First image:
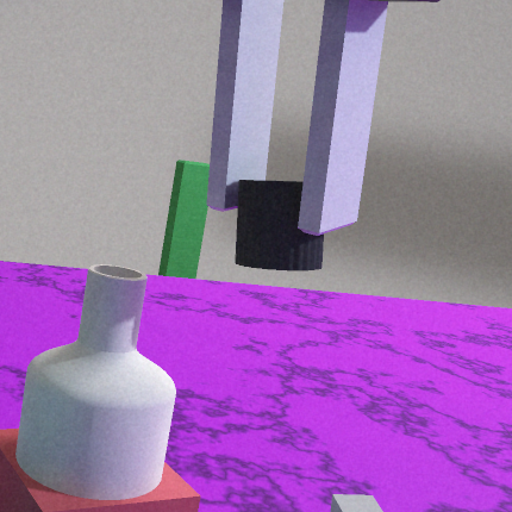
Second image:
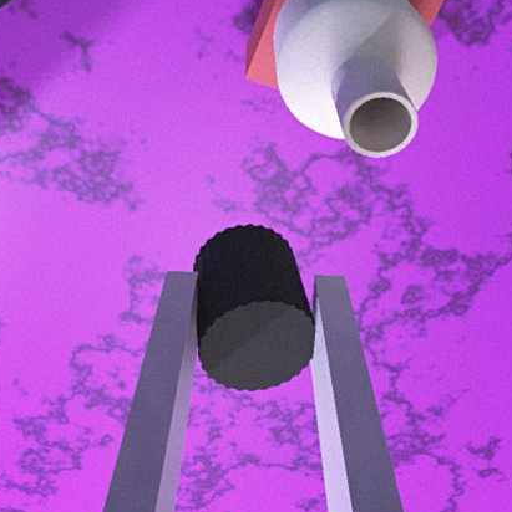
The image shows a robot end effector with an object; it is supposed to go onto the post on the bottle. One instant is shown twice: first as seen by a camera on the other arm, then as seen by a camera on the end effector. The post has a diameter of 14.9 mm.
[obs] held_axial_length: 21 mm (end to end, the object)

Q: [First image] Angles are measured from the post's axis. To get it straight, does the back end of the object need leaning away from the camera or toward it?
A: Toward the camera
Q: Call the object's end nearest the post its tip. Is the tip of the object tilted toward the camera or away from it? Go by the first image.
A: toward
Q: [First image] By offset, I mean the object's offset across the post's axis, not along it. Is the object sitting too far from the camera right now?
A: Yes
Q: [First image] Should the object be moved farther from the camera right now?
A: No
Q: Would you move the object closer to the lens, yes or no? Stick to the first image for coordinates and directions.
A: Yes
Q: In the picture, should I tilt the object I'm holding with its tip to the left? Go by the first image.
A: Yes
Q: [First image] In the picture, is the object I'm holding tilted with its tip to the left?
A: No
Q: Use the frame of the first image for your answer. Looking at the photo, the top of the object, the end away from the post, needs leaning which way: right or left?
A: right
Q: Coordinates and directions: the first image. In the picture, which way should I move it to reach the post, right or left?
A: left
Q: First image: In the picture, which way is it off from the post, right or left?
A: right
